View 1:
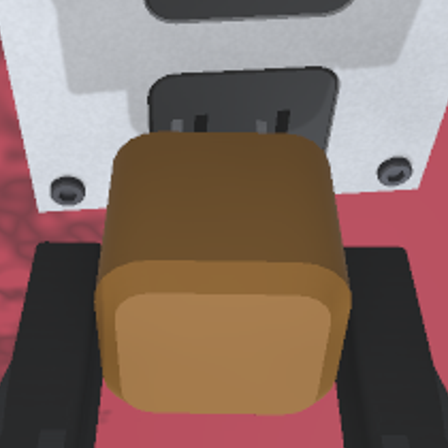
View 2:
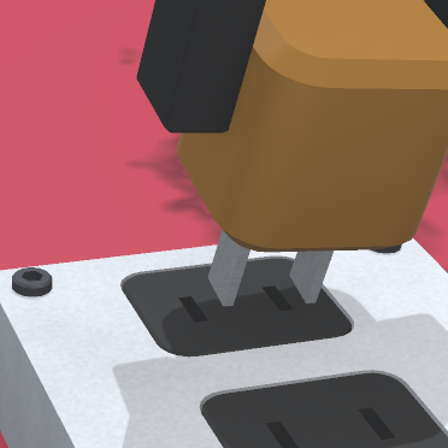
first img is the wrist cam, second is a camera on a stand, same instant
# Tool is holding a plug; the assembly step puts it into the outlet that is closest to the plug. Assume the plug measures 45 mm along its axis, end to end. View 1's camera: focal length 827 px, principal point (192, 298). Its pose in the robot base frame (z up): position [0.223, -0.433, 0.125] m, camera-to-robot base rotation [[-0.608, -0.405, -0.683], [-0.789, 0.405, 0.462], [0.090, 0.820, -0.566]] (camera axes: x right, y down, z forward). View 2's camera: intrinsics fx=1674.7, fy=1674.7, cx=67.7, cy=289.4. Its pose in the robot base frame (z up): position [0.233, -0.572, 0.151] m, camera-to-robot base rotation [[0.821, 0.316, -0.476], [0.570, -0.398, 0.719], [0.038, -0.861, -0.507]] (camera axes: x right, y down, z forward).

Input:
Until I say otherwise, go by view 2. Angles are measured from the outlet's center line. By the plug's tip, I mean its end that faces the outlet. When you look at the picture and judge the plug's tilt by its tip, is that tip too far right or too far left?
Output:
The tip is too far left.
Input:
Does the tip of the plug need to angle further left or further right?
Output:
Further right
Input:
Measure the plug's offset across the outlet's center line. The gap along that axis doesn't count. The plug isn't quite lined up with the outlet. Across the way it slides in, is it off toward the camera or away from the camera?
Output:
away
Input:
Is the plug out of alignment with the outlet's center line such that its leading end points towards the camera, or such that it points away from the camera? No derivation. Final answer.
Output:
Away
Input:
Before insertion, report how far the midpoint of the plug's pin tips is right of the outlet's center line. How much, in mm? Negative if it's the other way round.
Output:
3
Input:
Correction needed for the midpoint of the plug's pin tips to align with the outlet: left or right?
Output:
Left
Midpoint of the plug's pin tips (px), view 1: (218, 136)
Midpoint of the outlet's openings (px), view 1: (241, 129)
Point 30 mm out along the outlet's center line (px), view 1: (268, 285)
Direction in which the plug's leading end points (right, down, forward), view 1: [0.02, -0.72, 0.69]
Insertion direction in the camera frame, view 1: [-0.09, -0.82, 0.57]
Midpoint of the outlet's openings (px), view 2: (235, 303)
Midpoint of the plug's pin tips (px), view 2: (260, 292)
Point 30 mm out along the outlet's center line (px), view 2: (255, 107)
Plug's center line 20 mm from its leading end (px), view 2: (299, 175)
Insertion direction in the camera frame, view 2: [-0.04, 0.86, 0.51]
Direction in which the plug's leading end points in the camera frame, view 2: [-0.19, 0.78, 0.60]
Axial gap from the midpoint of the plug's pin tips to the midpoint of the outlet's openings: 1 mm
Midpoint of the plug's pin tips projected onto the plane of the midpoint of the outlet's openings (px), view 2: (260, 300)
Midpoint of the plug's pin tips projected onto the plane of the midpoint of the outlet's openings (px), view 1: (217, 130)
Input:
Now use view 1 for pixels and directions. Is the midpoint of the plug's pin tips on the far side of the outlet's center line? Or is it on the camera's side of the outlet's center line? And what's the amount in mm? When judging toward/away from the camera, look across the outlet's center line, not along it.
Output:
1 mm to the camera's side
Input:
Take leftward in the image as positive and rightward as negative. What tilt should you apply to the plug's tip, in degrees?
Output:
5°
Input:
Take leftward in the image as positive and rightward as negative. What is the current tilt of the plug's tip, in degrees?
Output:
-5°
